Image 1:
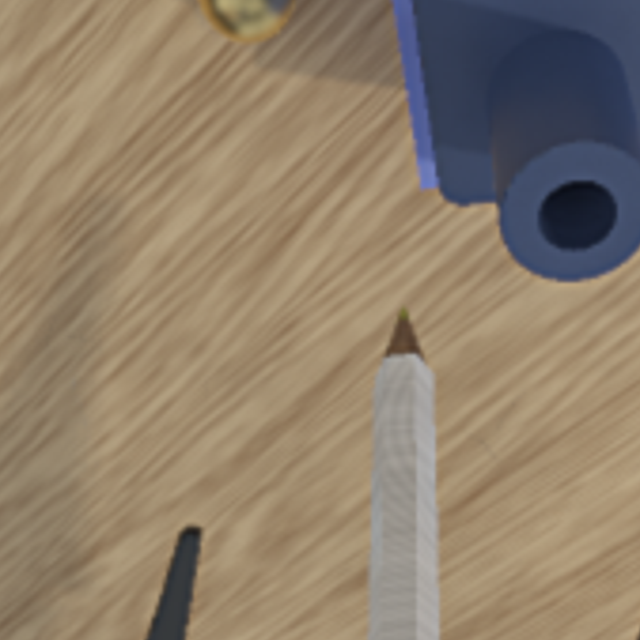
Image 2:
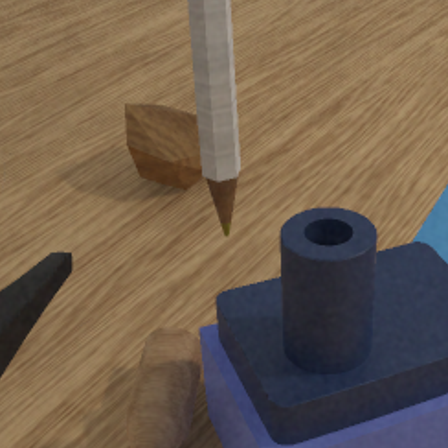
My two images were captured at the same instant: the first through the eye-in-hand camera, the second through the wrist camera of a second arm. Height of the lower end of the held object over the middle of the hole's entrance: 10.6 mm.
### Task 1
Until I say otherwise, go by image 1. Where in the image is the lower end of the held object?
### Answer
(403, 309)

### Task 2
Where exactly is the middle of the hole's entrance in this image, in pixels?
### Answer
(577, 216)

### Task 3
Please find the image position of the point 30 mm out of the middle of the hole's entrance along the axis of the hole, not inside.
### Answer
(596, 323)

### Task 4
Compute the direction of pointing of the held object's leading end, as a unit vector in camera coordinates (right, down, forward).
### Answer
[0.00, -0.76, 0.65]

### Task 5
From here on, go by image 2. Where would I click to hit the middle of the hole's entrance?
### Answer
(328, 231)

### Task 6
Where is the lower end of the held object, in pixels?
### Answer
(226, 236)

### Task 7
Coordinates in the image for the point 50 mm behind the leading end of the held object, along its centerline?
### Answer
(212, 43)

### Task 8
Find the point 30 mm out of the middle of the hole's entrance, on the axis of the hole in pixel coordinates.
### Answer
(329, 131)

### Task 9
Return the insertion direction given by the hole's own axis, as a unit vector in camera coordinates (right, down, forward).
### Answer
[0.02, 0.87, 0.48]

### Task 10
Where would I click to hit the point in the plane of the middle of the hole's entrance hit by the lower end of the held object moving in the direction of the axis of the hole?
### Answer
(229, 271)

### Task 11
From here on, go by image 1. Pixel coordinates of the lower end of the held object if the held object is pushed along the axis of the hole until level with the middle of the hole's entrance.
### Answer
(402, 273)

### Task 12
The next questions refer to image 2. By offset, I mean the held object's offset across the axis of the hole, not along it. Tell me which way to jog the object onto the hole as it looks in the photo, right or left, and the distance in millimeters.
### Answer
Right, 26.2 millimeters

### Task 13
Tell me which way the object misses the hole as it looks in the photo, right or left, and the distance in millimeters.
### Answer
Left, 26.2 millimeters

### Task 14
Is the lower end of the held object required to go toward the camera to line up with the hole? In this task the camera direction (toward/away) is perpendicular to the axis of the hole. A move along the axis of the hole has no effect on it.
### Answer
No
